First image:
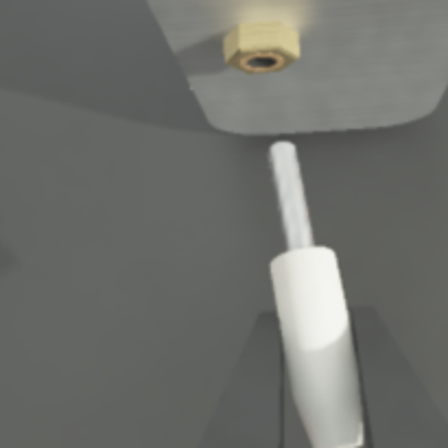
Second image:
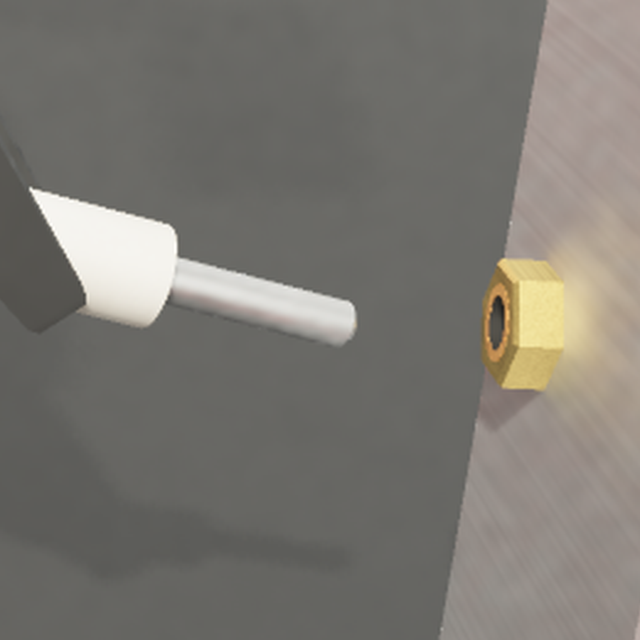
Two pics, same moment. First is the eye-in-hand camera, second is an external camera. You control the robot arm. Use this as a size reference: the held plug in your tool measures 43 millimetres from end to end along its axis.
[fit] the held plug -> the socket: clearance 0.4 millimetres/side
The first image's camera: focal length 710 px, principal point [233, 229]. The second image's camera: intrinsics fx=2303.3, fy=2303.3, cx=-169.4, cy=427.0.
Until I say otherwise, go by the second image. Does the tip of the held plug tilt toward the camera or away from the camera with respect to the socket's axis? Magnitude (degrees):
12 deg away
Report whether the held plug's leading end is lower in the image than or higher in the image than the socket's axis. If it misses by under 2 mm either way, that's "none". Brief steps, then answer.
Tip at [349, 326], socket at [497, 322]
Gap along the axis ≈ 13.1 mm
Pushed straight in, it lands at [503, 333]
Its miss has a component of 10.5 px down in the image
Scale that way ≈ 11.83 px/mm
Offset = 10.5 / 11.83 = 0.9 mm
Final answer: none
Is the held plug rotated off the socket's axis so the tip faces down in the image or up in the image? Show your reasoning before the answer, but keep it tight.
Tip at [349, 326]
20 mm back along its center line: [131, 270]
If it were straight, that would be at [112, 315]
The difference has a component of 45.2 px up in the image
At about 12.05 px/mm, that's 45.2 / 12.05 = 3.8 mm
Its rear end leans asin(3.8 / 20) = 11° that way, so its tip points down in the image
Final answer: Down
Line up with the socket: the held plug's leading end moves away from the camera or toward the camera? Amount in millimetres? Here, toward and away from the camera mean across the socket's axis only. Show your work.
The second image: tip at [349, 326], socket at [497, 322]
The first image: tip at [280, 146], socket at [262, 62]
Let g be the gap along the axis, d the offset away from the second image's camera, and s the offset downward in the second image
s ≈ 0.9 mm
In the second image it looks 11.9 mm out along the axis: 0.96 g + 0.29 d = 11.9
In the first image it looks 2.2 mm across the axis (right is positive): -0.92 d + 0.4 s = 2.2
Solving: g = 13.0 mm, d = -2.0 mm
Final answer: 2.0 mm away
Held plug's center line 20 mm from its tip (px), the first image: [304, 274]
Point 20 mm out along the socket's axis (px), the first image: [267, 194]
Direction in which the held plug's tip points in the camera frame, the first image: [-0.14, -0.91, 0.40]
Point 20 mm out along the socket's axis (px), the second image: [262, 311]
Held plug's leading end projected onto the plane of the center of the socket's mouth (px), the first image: [276, 61]
